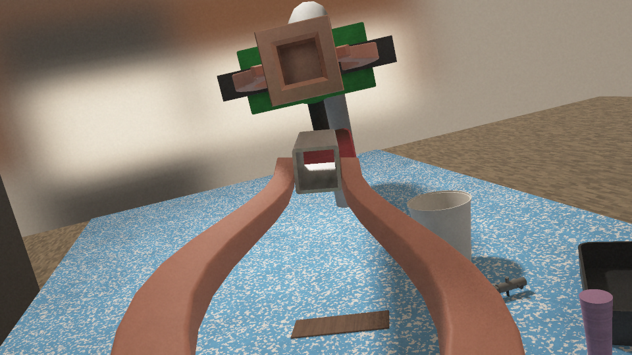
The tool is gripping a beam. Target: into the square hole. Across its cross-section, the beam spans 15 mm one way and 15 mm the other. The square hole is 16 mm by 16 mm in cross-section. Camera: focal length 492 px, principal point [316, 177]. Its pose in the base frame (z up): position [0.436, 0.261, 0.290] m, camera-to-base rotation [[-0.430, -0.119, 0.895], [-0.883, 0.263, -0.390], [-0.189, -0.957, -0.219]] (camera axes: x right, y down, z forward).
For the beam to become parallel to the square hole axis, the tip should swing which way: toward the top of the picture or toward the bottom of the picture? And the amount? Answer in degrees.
1° down

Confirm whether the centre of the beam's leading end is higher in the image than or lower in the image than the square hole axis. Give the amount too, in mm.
35.1 mm lower

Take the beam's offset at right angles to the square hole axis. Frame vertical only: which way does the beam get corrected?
Toward the top

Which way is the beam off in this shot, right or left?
It's off to the right.

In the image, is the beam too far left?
No

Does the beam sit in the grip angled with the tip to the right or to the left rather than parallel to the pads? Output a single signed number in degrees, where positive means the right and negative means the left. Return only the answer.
0

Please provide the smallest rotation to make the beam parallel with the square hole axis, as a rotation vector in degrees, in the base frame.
[1, 1, 1]
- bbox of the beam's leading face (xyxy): [298, 128, 337, 167]
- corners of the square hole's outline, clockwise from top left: [275, 45], [314, 36], [323, 76], [284, 85]

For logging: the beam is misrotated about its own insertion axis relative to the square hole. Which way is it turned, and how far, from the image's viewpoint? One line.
clockwise 8 degrees
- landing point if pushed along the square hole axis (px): [318, 147]
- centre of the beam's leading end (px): [318, 148]
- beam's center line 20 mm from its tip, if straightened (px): [318, 155]

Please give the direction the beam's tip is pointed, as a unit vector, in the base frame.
[0.89, -0.45, -0.02]
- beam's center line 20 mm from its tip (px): [317, 156]
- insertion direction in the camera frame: [0.00, -0.19, 0.98]
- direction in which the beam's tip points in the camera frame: [0.01, -0.21, 0.98]

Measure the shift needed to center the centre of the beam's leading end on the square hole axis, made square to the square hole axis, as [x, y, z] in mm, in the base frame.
[1.5, 0.1, 35.9]
